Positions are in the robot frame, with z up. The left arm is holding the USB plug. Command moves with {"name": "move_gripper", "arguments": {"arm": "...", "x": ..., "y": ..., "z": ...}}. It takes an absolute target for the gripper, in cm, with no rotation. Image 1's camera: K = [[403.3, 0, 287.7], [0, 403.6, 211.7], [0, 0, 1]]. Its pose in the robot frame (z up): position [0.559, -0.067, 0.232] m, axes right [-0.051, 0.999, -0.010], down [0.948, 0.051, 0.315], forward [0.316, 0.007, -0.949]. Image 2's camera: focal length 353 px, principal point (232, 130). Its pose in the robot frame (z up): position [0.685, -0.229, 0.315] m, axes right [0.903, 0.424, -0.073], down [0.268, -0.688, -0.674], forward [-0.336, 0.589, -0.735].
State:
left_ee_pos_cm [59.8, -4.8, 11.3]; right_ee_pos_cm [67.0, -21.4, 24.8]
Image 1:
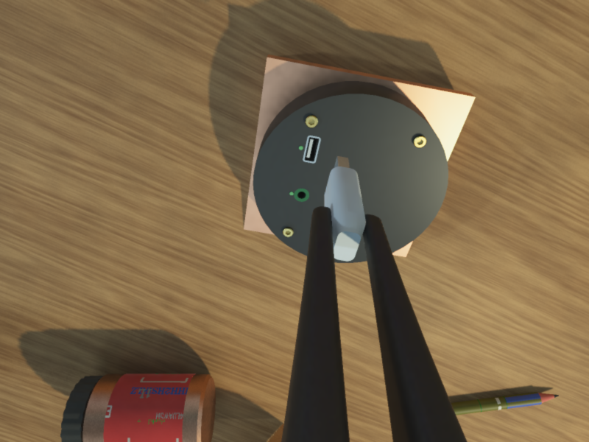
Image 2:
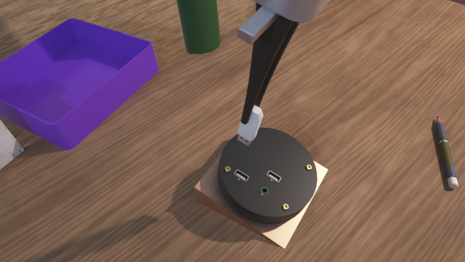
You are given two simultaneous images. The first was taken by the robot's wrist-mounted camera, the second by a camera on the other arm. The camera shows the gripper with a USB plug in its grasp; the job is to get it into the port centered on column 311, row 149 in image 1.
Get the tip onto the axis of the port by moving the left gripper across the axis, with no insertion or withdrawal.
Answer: {"name": "move_gripper", "arguments": {"arm": "left", "x": 60.7, "y": -5.8, "z": 11.0}}
